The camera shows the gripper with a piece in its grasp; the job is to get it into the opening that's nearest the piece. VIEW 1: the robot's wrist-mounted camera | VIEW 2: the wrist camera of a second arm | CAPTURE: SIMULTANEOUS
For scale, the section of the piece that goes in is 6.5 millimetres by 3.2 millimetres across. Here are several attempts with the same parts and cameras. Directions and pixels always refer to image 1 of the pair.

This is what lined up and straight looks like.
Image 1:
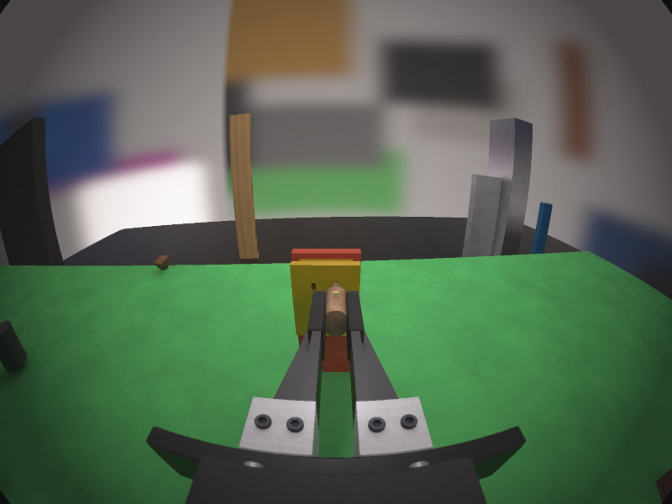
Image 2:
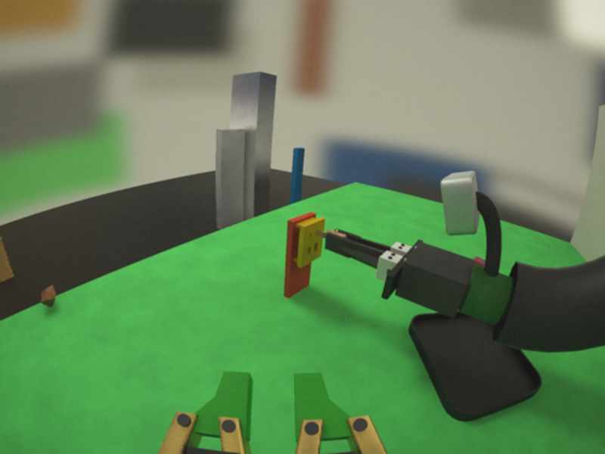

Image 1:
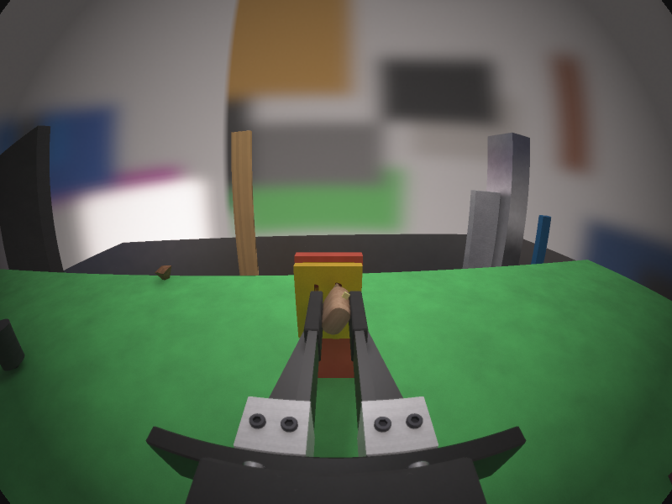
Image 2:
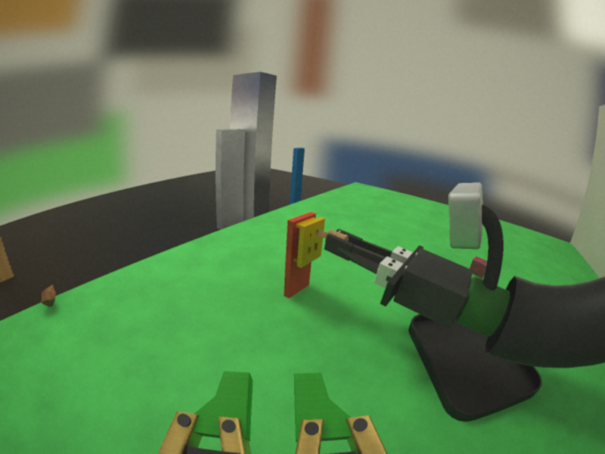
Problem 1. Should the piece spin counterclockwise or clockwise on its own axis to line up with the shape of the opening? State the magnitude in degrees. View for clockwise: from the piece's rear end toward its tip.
31 deg counterclockwise

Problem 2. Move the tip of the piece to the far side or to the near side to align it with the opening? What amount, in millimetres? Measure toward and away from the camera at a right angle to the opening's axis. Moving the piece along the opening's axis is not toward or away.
1 mm to the far side

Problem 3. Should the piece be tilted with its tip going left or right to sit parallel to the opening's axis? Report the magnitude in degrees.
0 deg

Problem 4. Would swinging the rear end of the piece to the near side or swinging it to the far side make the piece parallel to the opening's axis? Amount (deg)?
0 deg

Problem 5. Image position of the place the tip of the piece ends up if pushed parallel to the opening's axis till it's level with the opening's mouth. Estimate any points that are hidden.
x=335, y=287
